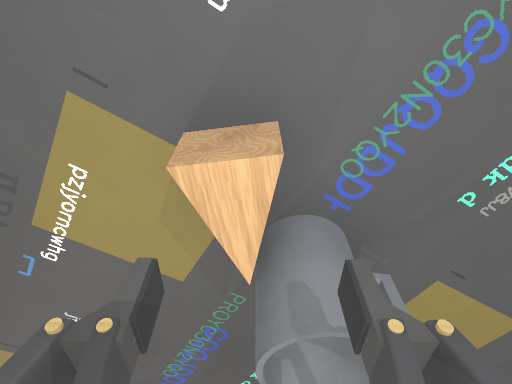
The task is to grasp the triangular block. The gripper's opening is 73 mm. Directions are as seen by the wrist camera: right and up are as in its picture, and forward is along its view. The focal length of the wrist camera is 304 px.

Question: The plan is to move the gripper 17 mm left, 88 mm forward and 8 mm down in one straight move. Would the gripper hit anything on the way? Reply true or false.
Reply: true

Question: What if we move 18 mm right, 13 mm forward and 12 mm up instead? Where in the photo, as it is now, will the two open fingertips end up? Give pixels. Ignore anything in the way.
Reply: (210, 240) and (372, 242)

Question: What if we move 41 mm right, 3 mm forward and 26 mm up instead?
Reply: (262, 211) and (436, 212)

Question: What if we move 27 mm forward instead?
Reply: (178, 260) and (325, 261)

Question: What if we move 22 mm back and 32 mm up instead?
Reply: (140, 196) and (359, 198)
